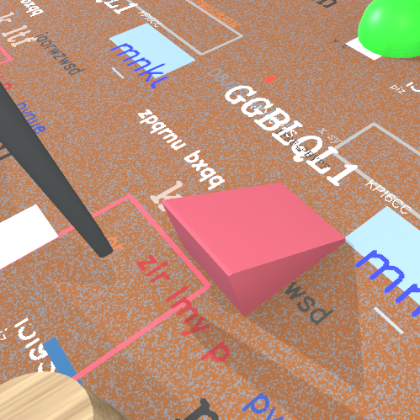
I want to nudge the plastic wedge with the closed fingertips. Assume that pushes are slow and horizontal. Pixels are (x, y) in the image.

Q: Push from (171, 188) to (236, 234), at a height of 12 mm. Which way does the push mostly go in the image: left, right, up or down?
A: right

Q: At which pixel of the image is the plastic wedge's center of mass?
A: (246, 240)

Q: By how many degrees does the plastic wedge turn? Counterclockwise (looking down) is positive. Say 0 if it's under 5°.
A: 0
